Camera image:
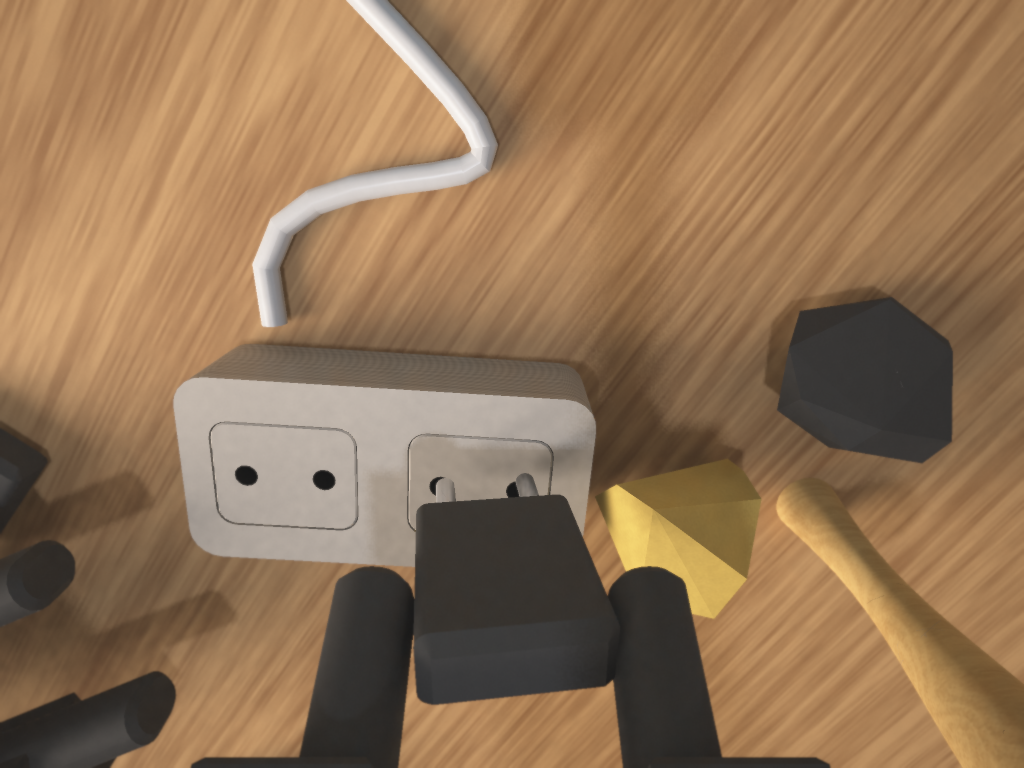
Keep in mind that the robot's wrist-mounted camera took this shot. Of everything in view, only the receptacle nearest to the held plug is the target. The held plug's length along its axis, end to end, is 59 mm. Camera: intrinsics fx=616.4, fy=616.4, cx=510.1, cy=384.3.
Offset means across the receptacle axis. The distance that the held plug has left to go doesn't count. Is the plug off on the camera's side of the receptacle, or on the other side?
the camera's side

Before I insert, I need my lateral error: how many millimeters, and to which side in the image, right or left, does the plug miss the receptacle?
1.3 mm, right

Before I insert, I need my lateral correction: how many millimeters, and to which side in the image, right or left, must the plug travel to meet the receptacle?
1.3 mm, left

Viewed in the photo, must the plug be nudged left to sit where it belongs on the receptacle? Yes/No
Yes

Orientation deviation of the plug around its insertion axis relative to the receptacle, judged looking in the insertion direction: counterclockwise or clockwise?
counterclockwise

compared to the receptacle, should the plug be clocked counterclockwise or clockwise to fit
clockwise

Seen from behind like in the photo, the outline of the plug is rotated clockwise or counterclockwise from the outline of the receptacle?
counterclockwise

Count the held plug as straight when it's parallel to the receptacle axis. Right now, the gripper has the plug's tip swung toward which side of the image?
Left

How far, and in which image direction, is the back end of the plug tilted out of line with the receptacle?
8° to the right
